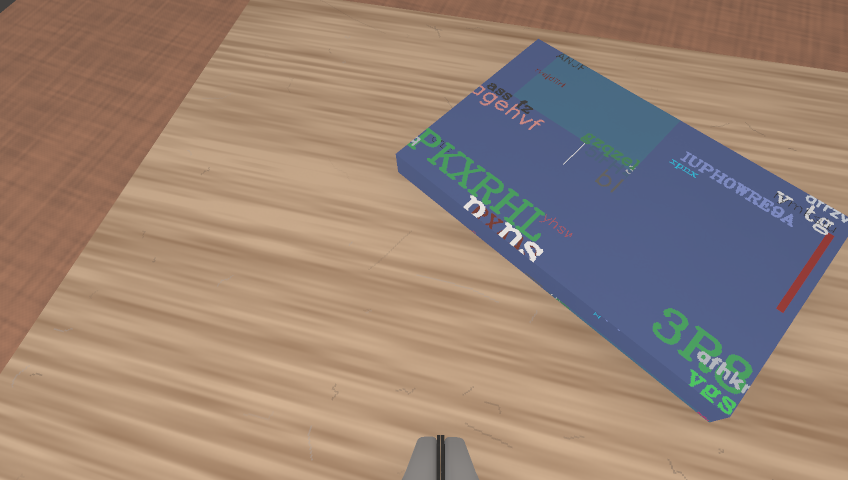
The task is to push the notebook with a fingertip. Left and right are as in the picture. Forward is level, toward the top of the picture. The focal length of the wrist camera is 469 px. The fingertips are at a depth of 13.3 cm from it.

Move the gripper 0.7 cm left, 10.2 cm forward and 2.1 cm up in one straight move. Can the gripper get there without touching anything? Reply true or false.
true
